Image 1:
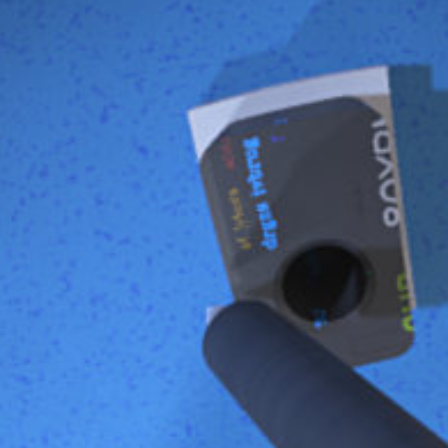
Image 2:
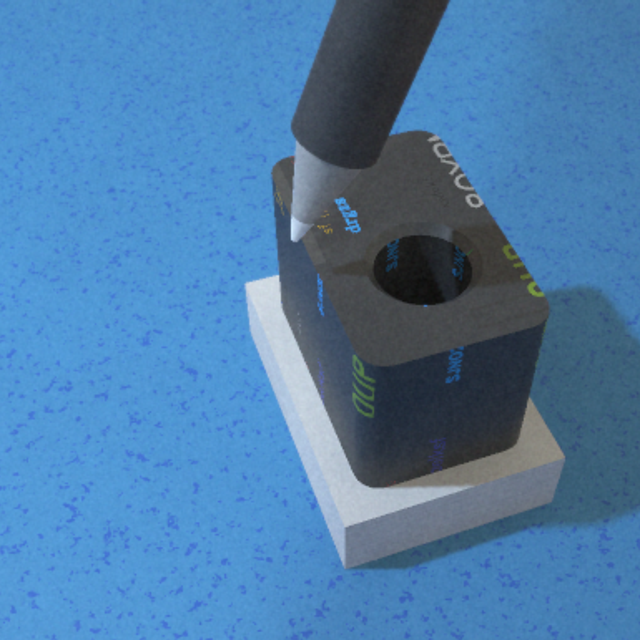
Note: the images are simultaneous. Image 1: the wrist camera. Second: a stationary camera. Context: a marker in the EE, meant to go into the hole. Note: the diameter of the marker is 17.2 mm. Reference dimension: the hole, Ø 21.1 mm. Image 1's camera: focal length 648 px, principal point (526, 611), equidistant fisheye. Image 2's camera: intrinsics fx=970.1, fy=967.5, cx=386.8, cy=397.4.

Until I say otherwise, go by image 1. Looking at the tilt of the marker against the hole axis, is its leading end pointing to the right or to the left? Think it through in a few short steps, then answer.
Leading end at (211, 310)
50 mm back along its center line: (292, 387)
If it were straight, that would be at (187, 425)
The difference has a component of 105.5 px to the right
At about 5.96 px/mm, that's 105.5 / 5.96 = 17.7 mm
Its rear end leans asin(17.7 / 50) = 21° that way, so its leading end points to the left
Answer: left

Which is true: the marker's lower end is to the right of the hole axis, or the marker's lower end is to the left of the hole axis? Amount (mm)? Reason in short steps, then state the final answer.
Leading end at (211, 310), hole at (324, 287)
Gap along the axis ≈ 9.6 mm
Pushed straight in, it lands at (214, 295)
Its miss has a component of 110.0 px to the left
Scale that way ≈ 4.13 px/mm
Offset = 110.0 / 4.13 = 26.6 mm
Answer: left, 26.6 mm
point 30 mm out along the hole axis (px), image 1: (333, 337)
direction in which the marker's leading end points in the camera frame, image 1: [-0.63, -0.61, 0.48]
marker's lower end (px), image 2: (294, 239)
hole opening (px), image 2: (423, 262)
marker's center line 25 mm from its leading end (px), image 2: (337, 134)
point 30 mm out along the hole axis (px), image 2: (433, 146)
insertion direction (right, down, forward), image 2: [-0.03, 0.61, 0.79]
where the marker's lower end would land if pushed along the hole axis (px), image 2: (296, 273)

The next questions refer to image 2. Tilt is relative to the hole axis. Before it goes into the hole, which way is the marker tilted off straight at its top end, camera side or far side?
Far side

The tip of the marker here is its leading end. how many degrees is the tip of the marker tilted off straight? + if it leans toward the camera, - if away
+7°
